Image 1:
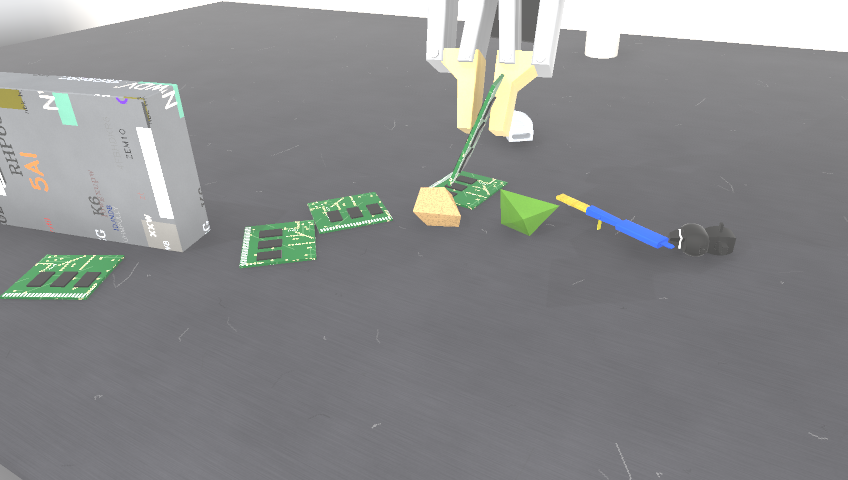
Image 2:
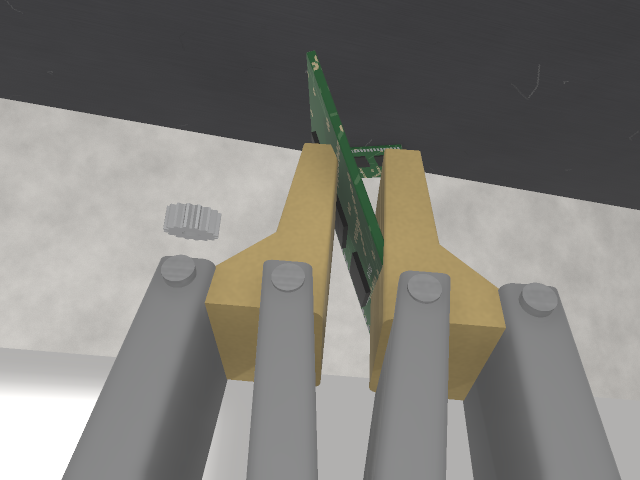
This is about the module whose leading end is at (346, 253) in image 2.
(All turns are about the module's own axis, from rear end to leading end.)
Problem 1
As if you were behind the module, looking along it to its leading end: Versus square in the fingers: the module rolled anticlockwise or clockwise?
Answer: Anticlockwise
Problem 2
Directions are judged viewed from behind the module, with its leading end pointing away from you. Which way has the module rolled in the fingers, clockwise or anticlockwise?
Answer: Anticlockwise
